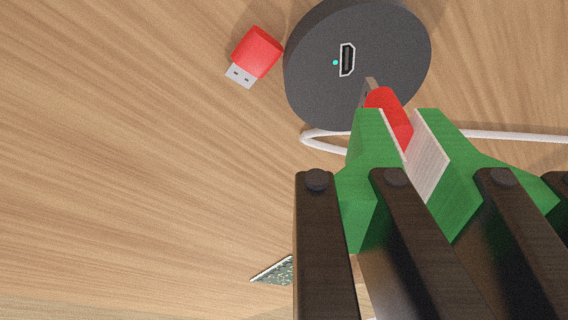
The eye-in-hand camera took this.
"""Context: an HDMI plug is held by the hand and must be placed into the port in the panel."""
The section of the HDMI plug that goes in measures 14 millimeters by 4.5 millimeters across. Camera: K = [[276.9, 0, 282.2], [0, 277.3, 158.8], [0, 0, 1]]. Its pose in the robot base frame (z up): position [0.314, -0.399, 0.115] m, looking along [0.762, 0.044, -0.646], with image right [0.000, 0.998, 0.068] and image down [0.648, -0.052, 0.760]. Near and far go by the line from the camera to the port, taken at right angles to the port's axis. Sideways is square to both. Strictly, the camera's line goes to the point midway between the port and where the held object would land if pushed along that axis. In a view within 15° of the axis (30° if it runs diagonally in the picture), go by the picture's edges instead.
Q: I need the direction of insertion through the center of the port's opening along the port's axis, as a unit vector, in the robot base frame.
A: [0.00, 0.00, -1.00]

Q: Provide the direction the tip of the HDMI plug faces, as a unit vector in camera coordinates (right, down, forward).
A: [-0.09, -0.74, 0.67]

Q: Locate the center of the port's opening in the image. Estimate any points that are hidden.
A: (347, 60)

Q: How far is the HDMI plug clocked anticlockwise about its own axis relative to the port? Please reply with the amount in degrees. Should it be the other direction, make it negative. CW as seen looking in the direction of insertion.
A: -8

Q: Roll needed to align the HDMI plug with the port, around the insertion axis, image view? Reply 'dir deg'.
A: ccw 8

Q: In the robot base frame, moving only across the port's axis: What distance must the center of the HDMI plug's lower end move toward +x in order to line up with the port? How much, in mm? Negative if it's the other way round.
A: +5.5

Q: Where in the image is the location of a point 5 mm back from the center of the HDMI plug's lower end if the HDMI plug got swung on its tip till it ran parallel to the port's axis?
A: (370, 102)

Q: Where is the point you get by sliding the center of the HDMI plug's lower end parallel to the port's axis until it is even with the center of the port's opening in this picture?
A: (346, 48)

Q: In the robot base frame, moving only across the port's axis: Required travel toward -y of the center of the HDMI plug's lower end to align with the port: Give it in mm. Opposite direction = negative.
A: -1.1

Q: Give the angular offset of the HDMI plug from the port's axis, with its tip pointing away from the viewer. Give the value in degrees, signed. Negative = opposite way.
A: +1

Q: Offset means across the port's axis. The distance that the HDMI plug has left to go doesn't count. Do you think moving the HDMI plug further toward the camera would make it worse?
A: Yes

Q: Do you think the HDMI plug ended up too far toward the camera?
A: Yes

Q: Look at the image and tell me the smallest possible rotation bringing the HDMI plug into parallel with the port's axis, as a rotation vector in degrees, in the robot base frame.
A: [1, 2, 0]

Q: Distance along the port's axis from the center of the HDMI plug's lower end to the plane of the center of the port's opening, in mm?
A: 32.1 mm

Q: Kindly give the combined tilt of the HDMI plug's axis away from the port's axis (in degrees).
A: 2
